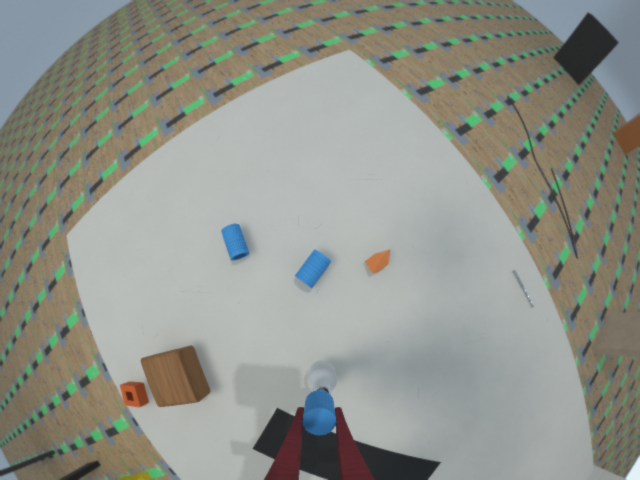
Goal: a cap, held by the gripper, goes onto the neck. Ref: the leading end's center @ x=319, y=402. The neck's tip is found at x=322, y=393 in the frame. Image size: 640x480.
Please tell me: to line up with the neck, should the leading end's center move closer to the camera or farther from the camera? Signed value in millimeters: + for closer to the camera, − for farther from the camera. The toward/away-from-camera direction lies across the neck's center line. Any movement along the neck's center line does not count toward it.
+0.4

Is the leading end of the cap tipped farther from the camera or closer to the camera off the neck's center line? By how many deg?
0°

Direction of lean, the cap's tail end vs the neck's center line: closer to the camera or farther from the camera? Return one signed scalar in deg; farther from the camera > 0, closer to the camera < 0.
0

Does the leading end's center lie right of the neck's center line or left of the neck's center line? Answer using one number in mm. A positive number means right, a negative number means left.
-2.2
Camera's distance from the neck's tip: 19.4 cm
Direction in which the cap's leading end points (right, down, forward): [0.00, 0.22, 0.98]
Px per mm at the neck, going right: 1.4
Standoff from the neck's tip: 16.6 mm
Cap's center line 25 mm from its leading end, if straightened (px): x=319, y=418
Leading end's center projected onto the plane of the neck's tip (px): x=319, y=393
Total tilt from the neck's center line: 0°
